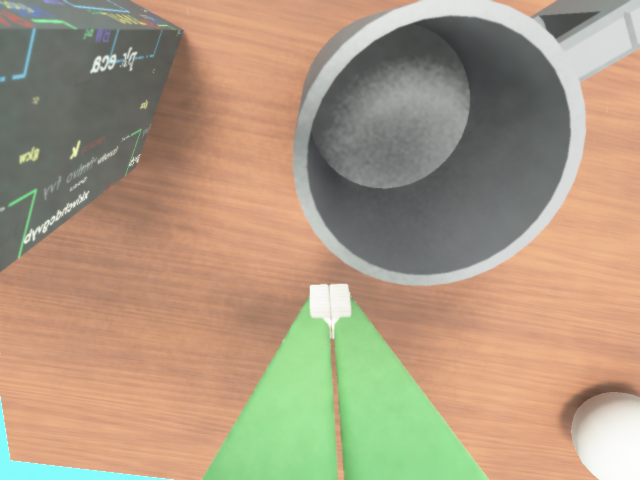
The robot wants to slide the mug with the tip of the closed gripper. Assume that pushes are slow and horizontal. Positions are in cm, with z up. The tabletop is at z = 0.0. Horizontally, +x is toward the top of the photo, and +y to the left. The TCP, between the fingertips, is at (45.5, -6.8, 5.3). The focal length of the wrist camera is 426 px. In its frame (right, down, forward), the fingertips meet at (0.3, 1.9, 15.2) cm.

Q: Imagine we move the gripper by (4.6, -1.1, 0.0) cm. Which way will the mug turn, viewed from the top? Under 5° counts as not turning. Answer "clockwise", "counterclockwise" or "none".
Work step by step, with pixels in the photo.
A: The push goes from (329, 292) to (366, 166).
In the photo, it goes mostly up.
The center of mass is at (419, 116). Projected to the push's height, it's at (434, 128).
The push's line passes left of the center of mass.
Pushing up, left of the center of mass, turns it clockwise.
Answer: clockwise

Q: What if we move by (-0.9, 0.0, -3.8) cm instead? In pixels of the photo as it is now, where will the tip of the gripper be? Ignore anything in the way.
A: (325, 262)

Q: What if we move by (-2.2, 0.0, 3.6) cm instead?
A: (332, 420)

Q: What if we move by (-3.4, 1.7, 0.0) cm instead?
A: (285, 366)

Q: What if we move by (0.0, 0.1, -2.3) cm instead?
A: (325, 260)
